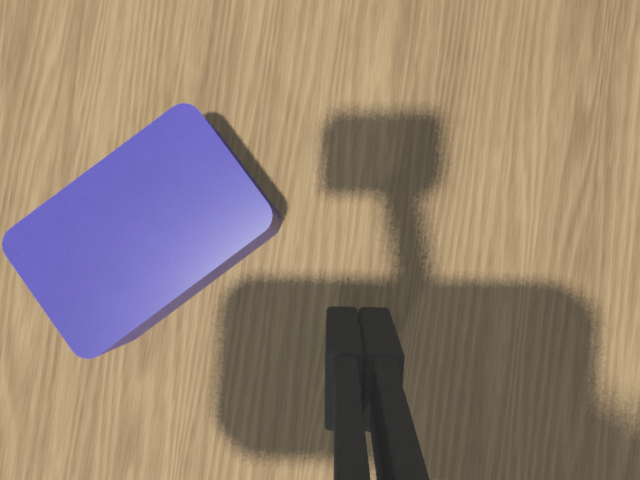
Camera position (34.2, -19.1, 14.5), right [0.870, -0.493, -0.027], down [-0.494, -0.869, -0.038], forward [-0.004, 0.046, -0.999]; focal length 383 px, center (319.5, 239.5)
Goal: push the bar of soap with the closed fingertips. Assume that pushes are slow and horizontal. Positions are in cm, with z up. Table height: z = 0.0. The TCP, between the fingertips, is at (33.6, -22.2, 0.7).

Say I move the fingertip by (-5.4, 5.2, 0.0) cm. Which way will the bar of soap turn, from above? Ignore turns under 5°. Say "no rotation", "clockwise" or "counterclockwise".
clockwise
